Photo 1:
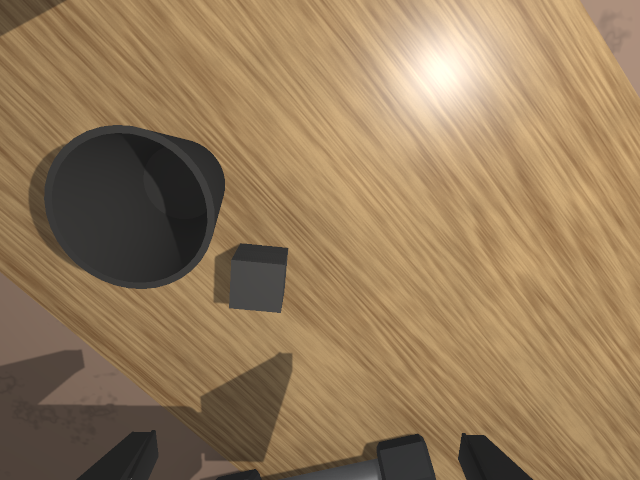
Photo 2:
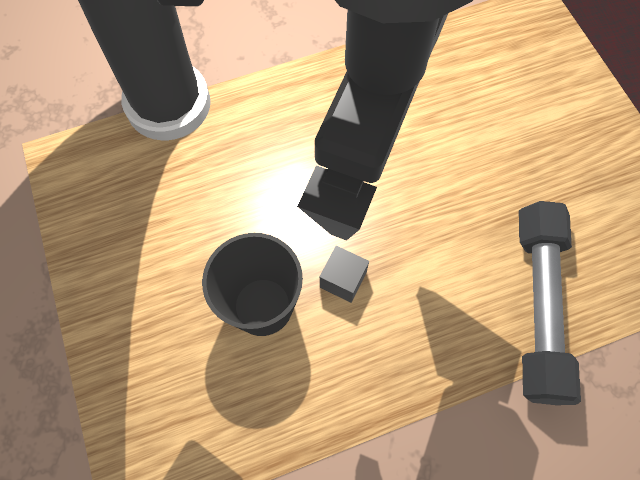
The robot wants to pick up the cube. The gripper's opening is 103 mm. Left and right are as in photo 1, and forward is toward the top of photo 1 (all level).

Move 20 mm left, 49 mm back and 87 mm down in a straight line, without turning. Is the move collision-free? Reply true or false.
true
